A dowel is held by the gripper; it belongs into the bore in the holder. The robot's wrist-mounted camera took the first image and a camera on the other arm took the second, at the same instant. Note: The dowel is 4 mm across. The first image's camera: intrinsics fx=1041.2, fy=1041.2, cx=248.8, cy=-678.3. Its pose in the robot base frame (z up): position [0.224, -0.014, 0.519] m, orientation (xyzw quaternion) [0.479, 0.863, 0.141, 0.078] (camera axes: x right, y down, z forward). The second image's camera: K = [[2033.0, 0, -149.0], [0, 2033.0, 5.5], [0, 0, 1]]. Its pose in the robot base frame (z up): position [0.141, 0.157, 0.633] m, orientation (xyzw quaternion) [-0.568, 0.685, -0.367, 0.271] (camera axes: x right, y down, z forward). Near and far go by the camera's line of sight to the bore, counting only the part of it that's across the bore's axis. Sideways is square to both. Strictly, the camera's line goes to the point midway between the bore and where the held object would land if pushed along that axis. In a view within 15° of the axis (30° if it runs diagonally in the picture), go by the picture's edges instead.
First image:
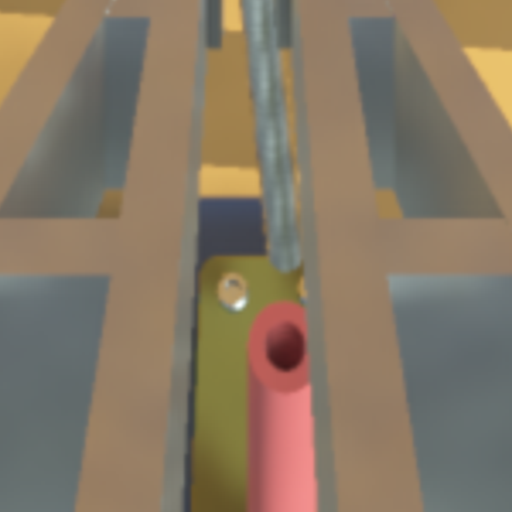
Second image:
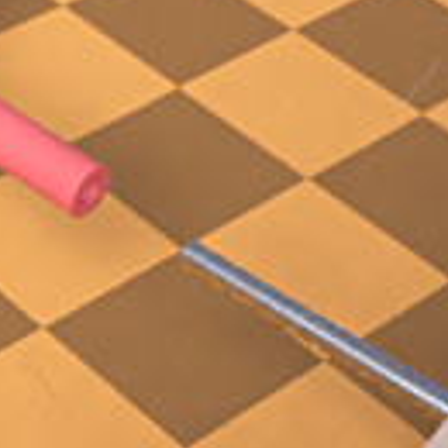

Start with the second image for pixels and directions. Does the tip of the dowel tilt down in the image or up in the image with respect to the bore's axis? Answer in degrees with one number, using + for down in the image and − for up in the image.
2

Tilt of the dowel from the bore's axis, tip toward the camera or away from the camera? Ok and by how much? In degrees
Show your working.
Tip at (187, 252)
30 mm back along its center line: (377, 367)
If it were straight, that would be at (368, 371)
The difference has a component of 6.4 px away from the camera
At about 2.38 px/mm, that's 6.4 / 2.38 = 2.7 mm
Its tail end leans asin(2.7 / 30) = 5° that way, so its tip points toward the camera
So: 5° toward

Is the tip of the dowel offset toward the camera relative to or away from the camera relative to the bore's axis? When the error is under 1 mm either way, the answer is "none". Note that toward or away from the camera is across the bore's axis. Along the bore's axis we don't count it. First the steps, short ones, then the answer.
The second image: tip at (187, 252), bore at (90, 192)
The first image: tip at (285, 249), bore at (285, 345)
Let g be the gap along the axis, d the offset away from the second image's camera, and s the offset downward in the second image
s ≈ -0.4 mm
In the second image it looks 15.5 mm out along the axis: 0.9 g + 0.44 d = 15.5
In the first image it looks -0.1 mm across the axis (right is positive): -0.74 d + 0.68 s = -0.1
Solving: g = 17.3 mm, d = -0.2 mm
So: none
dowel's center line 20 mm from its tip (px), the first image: (271, 113)
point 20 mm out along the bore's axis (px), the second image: (201, 265)
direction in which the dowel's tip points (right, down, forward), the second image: [-0.75, -0.44, 0.49]
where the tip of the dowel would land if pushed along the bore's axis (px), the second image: (91, 189)
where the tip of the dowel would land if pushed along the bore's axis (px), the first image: (283, 351)
